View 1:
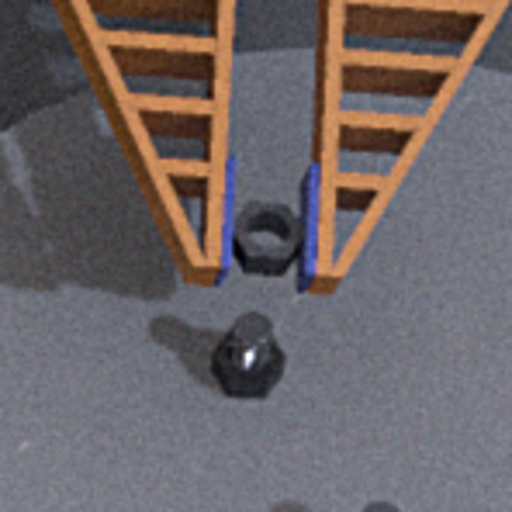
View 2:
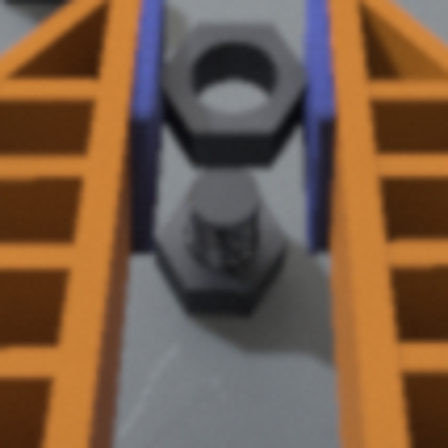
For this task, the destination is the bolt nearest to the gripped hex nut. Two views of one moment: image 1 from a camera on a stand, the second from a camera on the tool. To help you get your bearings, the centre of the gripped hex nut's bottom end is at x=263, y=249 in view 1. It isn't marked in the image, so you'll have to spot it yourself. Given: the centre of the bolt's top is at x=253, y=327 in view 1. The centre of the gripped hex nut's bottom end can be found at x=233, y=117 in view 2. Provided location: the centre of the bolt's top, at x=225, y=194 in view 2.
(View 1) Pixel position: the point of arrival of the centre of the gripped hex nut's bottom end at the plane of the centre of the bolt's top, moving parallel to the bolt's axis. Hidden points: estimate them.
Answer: x=253, y=313

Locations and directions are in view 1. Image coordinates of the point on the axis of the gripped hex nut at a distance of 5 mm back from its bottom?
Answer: x=267, y=229

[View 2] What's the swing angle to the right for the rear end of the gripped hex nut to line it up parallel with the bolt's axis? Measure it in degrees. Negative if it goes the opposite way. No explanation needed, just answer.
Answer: 2

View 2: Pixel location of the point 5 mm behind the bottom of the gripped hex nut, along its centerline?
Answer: x=233, y=76

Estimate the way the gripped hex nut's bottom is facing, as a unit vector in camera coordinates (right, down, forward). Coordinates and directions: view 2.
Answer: [-0.08, 0.70, 0.71]

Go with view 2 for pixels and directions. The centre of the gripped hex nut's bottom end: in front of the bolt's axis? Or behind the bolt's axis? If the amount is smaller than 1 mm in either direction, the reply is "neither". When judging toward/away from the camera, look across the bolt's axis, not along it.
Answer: In front

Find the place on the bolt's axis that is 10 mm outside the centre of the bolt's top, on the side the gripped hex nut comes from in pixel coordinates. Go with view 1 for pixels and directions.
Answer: x=260, y=286

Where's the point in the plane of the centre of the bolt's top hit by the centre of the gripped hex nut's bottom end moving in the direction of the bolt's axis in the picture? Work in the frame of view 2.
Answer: x=225, y=222

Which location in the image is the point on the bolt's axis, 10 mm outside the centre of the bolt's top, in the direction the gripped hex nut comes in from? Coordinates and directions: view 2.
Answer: x=230, y=127
